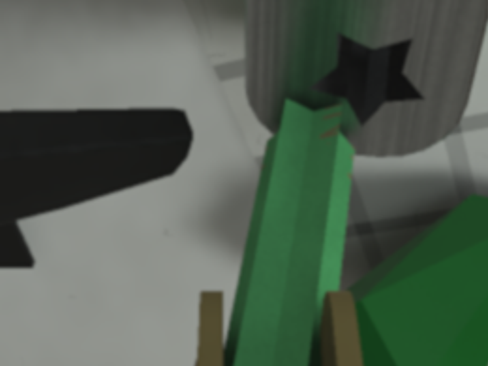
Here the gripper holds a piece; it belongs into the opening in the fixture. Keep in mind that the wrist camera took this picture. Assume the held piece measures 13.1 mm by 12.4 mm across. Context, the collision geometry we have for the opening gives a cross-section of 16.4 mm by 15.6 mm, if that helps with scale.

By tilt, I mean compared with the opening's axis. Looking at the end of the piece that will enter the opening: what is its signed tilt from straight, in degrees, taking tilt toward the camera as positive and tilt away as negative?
-3°
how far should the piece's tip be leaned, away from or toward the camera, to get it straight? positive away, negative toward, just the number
-3°
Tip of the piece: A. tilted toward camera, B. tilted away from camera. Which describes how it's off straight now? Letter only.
B
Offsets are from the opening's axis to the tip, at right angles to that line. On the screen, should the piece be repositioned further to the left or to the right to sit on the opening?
It should be repositioned further to the right.
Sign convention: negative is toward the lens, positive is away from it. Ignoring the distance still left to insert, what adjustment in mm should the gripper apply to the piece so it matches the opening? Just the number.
-9.7
